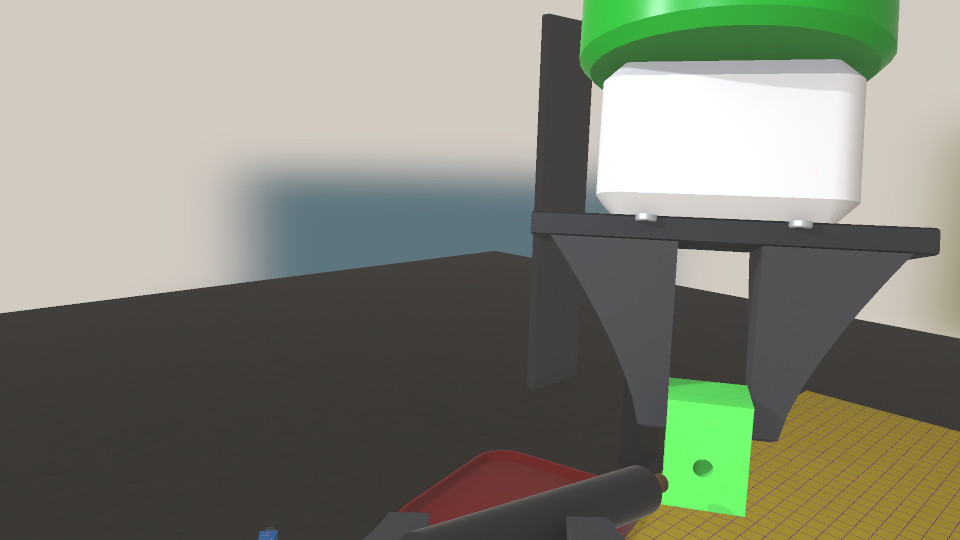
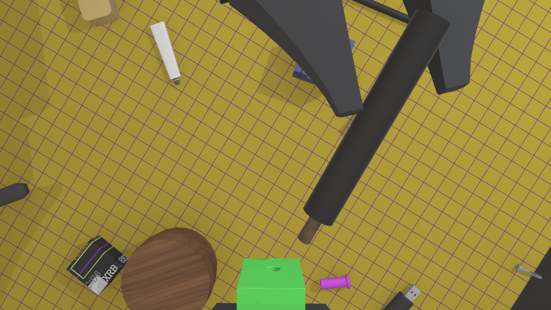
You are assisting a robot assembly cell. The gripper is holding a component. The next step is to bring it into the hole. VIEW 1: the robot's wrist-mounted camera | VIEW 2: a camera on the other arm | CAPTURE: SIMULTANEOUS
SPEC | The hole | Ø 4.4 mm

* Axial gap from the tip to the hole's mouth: 9 mm
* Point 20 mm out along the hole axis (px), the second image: [273, 204]
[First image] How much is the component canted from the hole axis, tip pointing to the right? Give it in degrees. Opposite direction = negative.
25.8
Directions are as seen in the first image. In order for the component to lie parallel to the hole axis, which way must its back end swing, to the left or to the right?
Right
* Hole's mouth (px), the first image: [703, 468]
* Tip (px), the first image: [660, 483]
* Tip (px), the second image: [303, 240]
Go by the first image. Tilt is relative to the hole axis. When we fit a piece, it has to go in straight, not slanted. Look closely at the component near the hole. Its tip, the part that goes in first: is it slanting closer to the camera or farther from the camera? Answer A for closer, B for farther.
B
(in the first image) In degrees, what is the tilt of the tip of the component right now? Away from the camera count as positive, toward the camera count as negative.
+14.5°
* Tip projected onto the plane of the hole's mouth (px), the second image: [303, 268]
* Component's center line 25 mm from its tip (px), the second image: [343, 172]
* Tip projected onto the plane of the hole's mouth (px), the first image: [660, 465]
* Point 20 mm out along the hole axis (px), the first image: [707, 512]
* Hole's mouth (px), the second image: [273, 268]
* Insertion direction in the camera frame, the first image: [0.27, -0.15, 0.95]
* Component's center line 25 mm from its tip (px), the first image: [600, 504]
